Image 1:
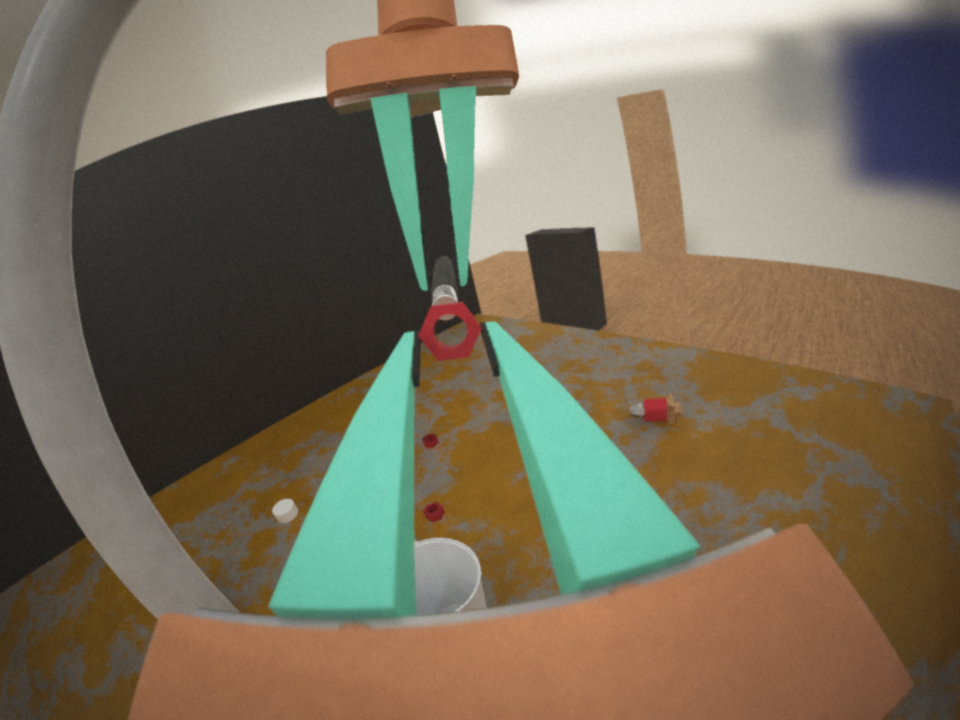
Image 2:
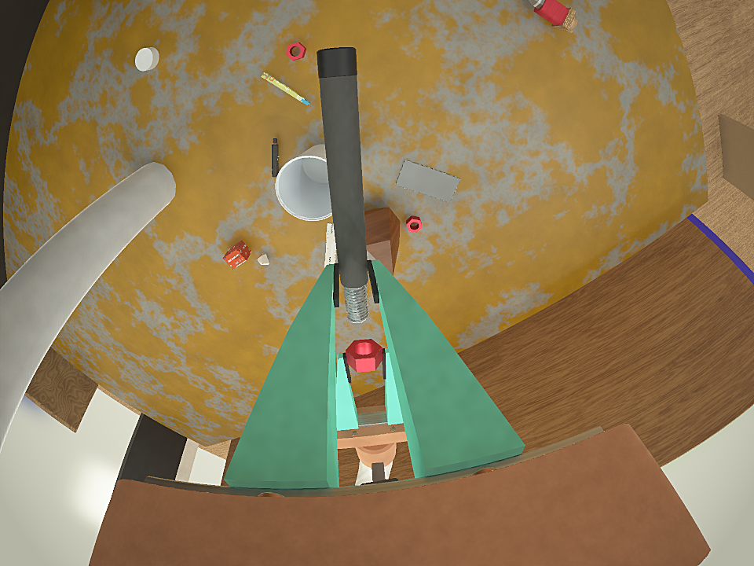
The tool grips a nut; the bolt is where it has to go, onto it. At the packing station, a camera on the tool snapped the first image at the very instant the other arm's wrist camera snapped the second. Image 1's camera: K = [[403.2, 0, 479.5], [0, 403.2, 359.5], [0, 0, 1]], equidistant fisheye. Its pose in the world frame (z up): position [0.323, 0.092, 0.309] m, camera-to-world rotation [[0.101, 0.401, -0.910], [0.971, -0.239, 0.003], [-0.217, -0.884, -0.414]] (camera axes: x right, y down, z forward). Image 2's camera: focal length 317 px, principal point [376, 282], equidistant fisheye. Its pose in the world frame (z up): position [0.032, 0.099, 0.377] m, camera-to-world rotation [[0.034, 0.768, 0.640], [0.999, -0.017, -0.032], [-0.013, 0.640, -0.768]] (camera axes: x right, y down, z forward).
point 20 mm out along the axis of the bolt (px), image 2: [360, 340]
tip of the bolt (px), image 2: [357, 316]
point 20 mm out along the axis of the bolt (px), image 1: [446, 320]
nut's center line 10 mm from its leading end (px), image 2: [364, 361]
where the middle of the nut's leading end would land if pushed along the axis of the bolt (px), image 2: [360, 314]
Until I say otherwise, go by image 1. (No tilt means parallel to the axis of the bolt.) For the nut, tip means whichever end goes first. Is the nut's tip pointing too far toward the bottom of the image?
Yes
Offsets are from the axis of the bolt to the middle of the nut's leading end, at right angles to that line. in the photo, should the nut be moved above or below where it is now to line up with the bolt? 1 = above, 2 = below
1
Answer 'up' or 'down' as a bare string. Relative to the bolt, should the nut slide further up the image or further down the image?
up
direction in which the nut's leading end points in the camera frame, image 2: [-0.03, -0.90, -0.43]
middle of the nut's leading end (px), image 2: [363, 348]
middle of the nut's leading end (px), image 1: [450, 329]
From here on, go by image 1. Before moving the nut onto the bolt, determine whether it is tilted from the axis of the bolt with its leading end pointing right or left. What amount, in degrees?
right, 2.8 deg
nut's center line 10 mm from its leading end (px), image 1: [449, 332]
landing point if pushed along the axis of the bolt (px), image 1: [449, 309]
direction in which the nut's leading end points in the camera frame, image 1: [-0.04, -0.17, 0.99]
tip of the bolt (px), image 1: [445, 308]
